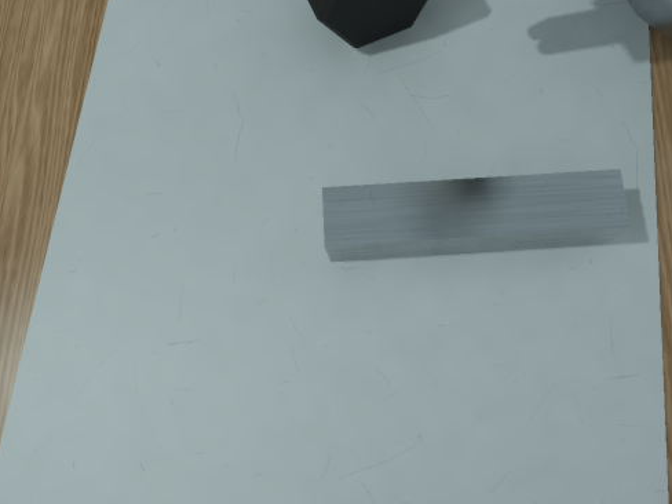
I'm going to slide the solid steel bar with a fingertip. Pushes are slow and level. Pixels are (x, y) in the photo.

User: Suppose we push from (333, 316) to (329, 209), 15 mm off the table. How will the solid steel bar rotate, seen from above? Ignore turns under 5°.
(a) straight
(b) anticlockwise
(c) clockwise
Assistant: c
